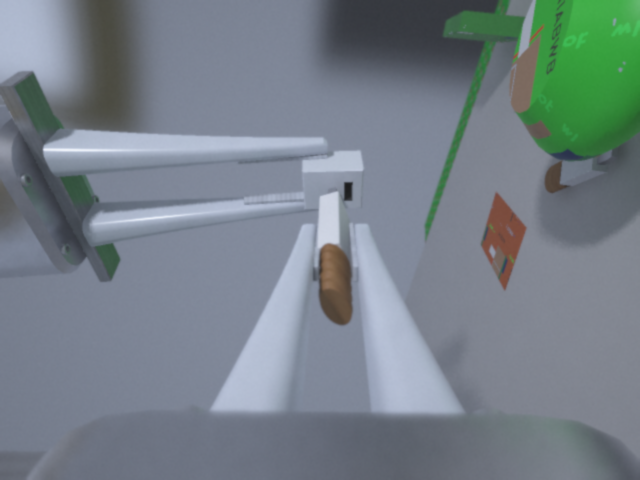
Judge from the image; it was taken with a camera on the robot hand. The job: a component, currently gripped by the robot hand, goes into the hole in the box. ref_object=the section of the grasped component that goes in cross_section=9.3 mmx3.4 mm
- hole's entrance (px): (348, 191)
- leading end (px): (335, 195)
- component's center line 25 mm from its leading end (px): (335, 231)
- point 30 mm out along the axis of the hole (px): (353, 237)
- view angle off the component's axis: 32°
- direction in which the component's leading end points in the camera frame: [0.03, -0.62, 0.78]
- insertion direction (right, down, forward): [-0.01, -0.64, 0.77]
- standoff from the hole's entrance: 1.0 mm
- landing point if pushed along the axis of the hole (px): (335, 193)

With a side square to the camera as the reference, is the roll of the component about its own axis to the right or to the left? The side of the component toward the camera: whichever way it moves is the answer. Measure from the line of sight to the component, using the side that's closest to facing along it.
left

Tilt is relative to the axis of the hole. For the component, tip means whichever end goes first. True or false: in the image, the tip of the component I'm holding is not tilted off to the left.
True

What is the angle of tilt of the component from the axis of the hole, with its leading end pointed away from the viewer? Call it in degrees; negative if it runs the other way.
2

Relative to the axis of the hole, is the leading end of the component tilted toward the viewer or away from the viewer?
away

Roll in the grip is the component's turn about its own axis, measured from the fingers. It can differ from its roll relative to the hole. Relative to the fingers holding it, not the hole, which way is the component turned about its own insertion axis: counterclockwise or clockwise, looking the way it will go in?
Counterclockwise

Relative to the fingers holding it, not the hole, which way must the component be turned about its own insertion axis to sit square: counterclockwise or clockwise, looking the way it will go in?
Clockwise

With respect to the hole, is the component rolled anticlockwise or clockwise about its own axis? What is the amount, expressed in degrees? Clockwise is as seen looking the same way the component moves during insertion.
anticlockwise, 18°

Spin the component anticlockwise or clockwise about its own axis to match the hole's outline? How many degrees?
clockwise, 18°
